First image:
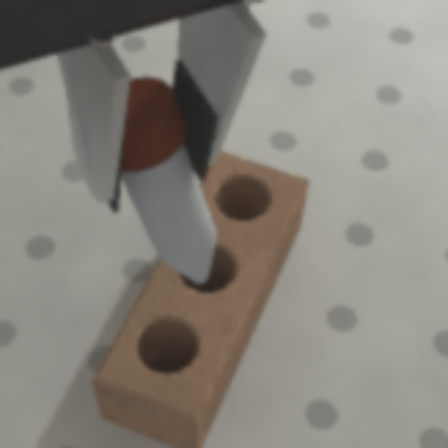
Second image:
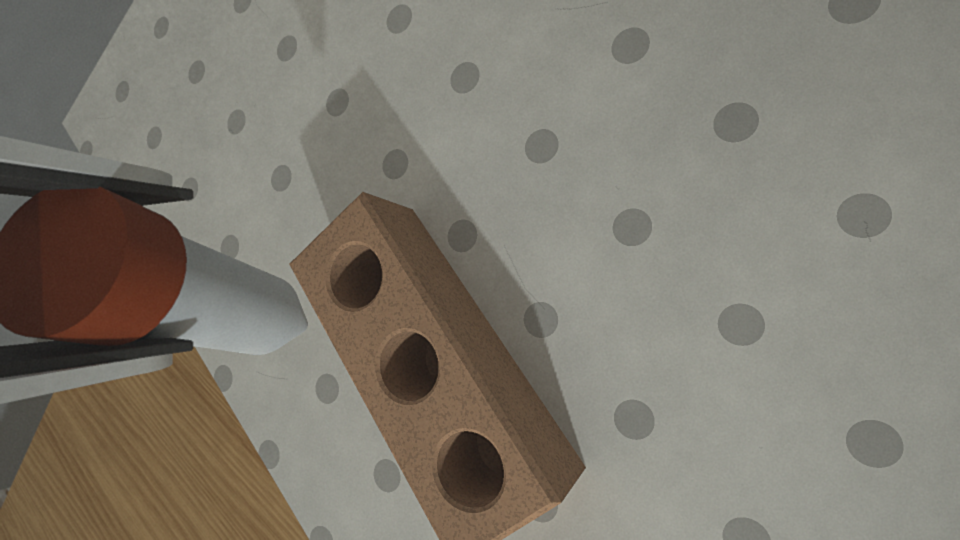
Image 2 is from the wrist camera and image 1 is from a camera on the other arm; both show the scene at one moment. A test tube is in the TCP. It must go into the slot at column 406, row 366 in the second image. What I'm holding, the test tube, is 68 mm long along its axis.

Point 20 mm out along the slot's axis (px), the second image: (366, 374)
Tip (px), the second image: (299, 324)
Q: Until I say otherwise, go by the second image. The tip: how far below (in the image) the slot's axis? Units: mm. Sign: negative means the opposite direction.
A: -15.1
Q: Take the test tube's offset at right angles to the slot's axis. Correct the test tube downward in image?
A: Yes
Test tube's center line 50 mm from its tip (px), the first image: (151, 159)
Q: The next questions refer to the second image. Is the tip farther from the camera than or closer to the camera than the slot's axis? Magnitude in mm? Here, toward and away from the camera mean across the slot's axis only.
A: Farther, 16.0 mm
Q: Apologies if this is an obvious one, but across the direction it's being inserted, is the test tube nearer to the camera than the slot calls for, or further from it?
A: further
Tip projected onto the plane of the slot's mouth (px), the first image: (200, 319)
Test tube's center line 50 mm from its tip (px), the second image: (154, 284)
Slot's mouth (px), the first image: (206, 267)
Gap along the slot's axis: 26.4 mm
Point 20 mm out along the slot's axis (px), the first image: (207, 233)
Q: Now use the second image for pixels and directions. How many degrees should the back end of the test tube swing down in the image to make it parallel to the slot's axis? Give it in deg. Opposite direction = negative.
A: +8
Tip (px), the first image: (200, 277)
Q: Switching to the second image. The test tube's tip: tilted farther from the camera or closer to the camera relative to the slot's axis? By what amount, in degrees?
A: Farther, 15°
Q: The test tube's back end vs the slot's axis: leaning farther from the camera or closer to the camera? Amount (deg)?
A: Closer, 15°
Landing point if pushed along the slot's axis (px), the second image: (360, 322)
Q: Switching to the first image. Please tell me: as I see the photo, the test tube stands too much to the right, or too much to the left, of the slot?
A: Too much to the left
